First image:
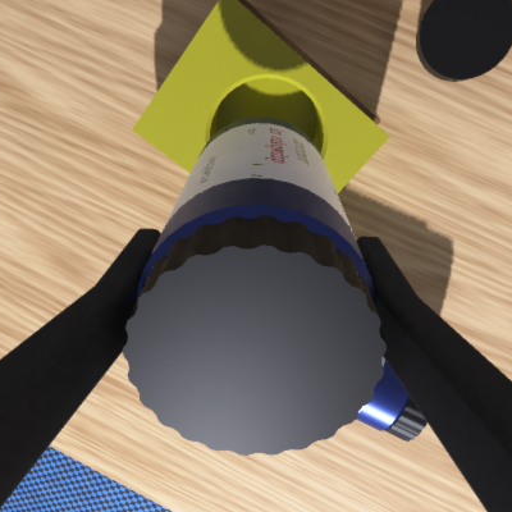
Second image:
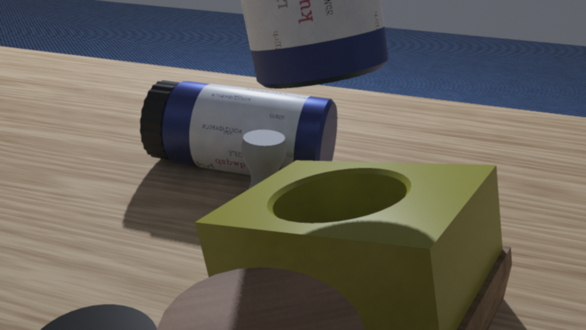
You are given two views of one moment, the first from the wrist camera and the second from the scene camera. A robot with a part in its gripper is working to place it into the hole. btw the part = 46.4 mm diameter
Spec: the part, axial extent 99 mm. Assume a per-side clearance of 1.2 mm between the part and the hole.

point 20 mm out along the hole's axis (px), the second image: x=329, y=139

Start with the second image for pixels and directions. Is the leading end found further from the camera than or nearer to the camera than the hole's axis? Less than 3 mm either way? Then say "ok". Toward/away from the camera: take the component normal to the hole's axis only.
further

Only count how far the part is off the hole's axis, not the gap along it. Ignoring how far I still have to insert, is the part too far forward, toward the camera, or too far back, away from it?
It's too far back.
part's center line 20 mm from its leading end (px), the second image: x=313, y=16
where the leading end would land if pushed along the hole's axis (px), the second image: x=340, y=186
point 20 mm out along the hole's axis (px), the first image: x=266, y=150
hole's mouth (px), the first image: x=266, y=139
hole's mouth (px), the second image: x=337, y=192
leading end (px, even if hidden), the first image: x=260, y=182
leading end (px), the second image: x=322, y=74
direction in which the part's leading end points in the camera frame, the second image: [0.18, 0.94, 0.28]
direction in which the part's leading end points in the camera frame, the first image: [0.02, -0.45, 0.89]
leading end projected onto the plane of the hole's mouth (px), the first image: x=261, y=153
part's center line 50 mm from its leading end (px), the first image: x=258, y=242
